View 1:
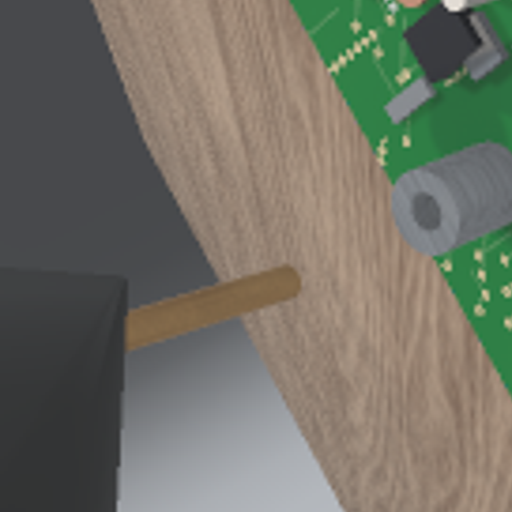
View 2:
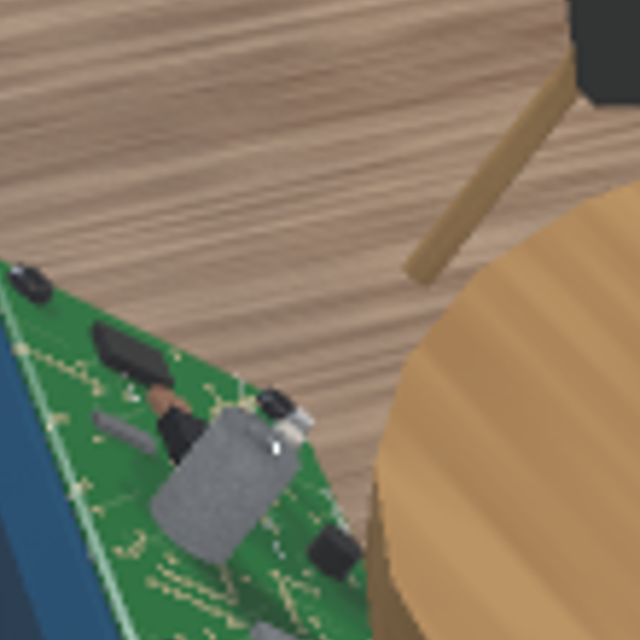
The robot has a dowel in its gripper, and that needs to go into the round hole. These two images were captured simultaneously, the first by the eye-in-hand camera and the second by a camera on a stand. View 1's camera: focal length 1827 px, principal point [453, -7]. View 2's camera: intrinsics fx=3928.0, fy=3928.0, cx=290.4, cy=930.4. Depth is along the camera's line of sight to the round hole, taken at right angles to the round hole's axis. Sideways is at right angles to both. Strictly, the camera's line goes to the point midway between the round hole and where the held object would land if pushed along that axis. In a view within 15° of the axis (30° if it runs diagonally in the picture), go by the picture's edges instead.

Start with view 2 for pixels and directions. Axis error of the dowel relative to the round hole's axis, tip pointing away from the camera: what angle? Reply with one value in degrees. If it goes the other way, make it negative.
-5
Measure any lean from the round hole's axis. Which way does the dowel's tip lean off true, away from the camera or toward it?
Toward
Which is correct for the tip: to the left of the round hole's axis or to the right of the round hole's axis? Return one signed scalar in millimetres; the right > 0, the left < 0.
2.4
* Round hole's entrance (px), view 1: [424, 212]
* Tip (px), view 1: [288, 281]
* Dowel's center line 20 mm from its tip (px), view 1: [161, 320]
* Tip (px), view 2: [415, 277]
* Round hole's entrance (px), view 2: [260, 439]
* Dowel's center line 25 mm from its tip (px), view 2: [546, 109]
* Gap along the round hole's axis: 28.1 mm
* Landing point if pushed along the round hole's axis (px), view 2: [275, 452]
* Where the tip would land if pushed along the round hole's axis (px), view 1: [438, 217]
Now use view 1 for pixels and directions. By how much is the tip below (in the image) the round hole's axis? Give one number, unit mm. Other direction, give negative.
1.3
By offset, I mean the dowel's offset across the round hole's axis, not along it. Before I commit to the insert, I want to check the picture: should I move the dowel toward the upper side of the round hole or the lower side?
Move it toward the upper side in the picture.
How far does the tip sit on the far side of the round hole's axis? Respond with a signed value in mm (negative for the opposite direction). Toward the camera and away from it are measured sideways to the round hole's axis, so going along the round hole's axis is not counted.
-2.0
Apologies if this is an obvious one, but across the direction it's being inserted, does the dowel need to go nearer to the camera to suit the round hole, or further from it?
further
